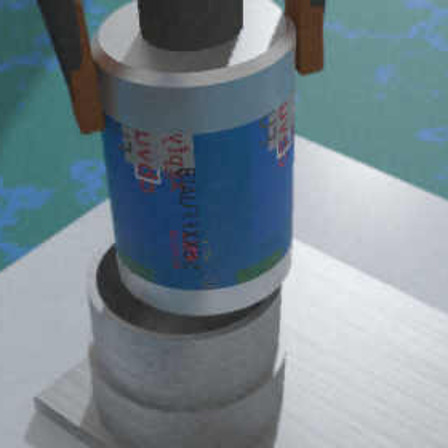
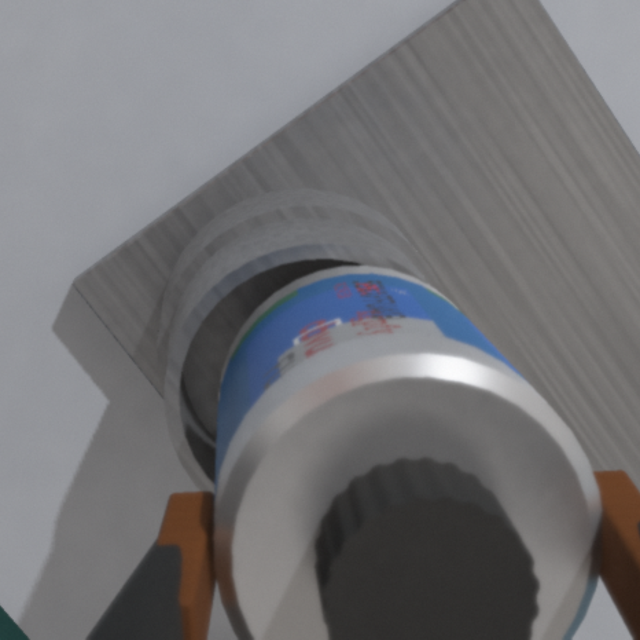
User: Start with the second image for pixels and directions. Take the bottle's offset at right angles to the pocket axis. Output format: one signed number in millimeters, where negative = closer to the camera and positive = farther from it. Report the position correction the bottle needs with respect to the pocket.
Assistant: -1.8
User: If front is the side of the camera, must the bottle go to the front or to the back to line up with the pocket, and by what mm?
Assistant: To the front, 1.8 mm.
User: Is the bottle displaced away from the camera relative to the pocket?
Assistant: Yes
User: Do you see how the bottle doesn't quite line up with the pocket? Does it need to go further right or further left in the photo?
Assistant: It needs to go further left.
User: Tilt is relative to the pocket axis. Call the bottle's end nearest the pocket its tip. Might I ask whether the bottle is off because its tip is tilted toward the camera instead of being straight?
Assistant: No
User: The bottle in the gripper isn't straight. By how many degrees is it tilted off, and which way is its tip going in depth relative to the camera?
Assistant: 3°, tip away from the camera
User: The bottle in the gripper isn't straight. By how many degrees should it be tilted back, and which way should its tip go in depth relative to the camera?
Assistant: 3°, tip toward the camera
